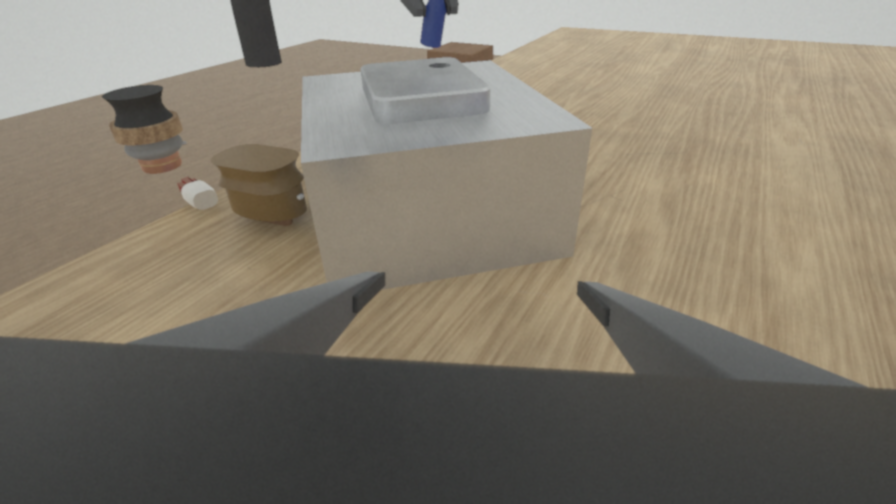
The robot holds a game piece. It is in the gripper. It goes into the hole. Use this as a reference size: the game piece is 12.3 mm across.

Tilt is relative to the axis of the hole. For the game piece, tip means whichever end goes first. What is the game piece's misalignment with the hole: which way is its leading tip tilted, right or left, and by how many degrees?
Left, 11.1 degrees
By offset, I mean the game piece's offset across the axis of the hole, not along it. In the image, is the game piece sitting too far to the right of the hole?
No
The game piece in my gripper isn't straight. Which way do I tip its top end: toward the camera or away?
Away from the camera.
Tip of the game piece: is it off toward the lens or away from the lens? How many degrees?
Away from the lens, 5.2°
